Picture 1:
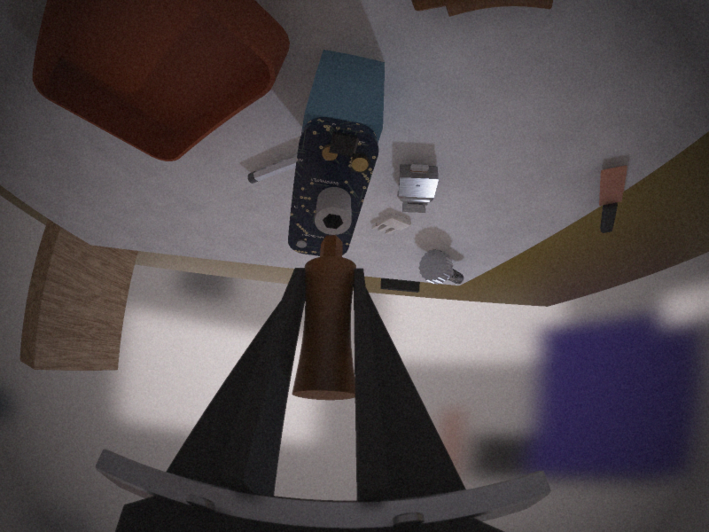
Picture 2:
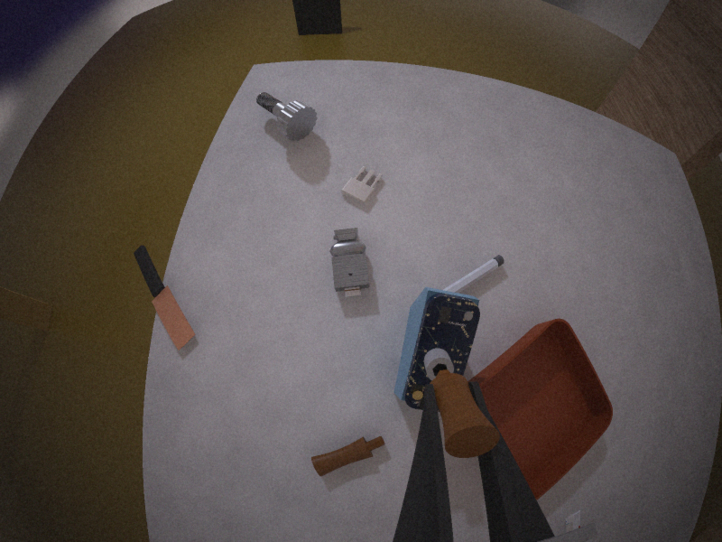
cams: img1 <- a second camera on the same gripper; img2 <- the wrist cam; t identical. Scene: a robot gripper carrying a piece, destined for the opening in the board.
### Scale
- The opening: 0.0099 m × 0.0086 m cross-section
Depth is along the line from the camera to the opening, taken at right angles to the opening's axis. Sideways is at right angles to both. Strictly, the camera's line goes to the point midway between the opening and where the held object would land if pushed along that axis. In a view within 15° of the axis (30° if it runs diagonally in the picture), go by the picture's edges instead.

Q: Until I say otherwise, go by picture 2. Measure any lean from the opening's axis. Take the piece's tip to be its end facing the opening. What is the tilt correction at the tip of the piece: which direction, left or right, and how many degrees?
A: Right, 2°

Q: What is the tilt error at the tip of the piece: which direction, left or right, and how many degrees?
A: Left, 2°

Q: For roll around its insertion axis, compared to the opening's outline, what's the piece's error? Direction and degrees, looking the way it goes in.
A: Counterclockwise 16°

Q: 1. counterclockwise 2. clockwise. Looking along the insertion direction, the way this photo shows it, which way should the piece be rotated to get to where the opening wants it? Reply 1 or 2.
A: 2

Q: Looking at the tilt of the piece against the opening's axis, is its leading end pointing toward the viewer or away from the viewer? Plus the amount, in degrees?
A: away, 2 degrees

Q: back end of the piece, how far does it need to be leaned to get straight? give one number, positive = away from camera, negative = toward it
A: +2°
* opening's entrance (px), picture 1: [332, 221]
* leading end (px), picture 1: [331, 240]
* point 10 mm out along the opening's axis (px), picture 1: [332, 236]
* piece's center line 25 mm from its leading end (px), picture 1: [329, 288]
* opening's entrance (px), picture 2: [440, 370]
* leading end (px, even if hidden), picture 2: [443, 375]
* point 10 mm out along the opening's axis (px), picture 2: [442, 377]
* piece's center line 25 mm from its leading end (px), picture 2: [452, 394]
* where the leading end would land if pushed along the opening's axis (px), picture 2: [440, 367]
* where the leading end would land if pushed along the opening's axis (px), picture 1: [332, 224]
